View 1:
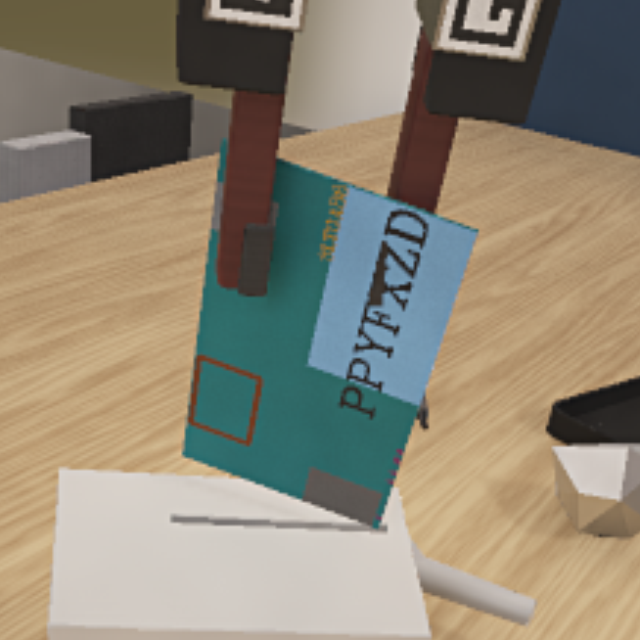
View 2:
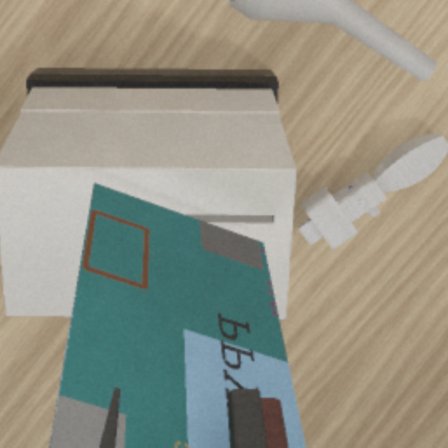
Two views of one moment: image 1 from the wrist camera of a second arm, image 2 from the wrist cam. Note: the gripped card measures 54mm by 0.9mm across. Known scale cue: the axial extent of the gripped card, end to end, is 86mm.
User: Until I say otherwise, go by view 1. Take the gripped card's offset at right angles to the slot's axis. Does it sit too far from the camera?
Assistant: Yes.
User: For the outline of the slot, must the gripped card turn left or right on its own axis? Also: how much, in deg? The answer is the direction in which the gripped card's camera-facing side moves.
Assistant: Right, 23.5 degrees
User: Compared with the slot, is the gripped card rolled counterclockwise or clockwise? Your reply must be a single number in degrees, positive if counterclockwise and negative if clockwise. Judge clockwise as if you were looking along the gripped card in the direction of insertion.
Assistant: -23.5
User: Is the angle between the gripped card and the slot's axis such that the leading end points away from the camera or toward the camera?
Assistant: Away
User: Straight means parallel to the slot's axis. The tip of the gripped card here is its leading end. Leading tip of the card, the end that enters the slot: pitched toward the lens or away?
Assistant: Away
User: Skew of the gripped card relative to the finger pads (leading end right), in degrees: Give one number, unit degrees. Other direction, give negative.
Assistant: -1.3
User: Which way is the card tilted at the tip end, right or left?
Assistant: Left
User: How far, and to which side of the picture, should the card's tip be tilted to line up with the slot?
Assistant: 2.1° to the right
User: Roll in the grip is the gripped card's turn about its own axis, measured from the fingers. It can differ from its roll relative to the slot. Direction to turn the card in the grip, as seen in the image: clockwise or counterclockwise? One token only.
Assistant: counterclockwise
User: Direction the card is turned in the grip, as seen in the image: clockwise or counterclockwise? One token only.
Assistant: clockwise
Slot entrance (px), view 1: (281,523)
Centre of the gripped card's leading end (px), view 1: (280,492)
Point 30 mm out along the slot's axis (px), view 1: (297,430)
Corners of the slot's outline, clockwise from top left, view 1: (171,514), (385,525), (387,532), (171,522)
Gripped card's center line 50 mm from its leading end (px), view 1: (316,333)
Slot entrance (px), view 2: (181,218)
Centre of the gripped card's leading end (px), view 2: (180,213)
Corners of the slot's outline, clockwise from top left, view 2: (89,213), (274,216), (273,223), (90,221)
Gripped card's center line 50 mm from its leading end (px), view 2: (185,363)
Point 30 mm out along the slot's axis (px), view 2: (182,288)
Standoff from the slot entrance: 6 mm
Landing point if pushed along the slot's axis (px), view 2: (180,202)
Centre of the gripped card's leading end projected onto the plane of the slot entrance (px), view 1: (277,508)
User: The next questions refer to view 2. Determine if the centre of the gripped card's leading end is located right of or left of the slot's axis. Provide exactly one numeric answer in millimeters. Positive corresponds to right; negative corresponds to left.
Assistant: 0
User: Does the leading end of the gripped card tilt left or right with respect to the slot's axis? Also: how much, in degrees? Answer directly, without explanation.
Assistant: Left, 1.2 degrees
